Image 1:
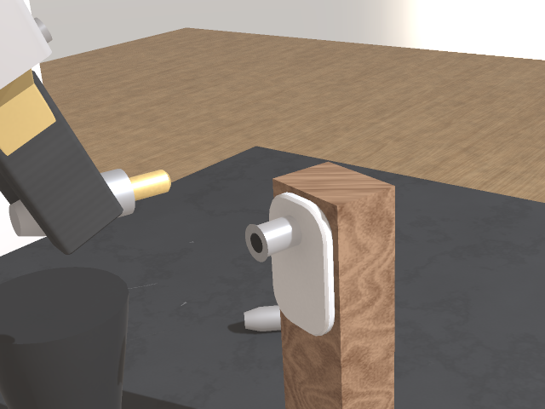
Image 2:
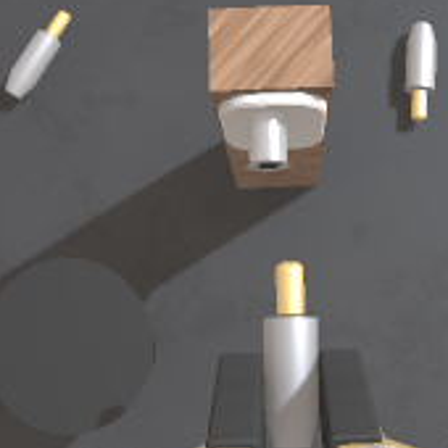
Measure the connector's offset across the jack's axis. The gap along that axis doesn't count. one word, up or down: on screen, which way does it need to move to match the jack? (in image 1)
down

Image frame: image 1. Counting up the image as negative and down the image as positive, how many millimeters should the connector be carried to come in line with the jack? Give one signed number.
+21.9 mm

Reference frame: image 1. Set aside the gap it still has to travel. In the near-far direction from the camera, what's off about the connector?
It's too near the camera.

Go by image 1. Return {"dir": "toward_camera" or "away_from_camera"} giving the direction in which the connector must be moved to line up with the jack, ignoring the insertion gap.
{"dir": "away_from_camera"}

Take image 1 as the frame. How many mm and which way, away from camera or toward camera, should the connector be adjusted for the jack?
14.9 mm away from the camera.
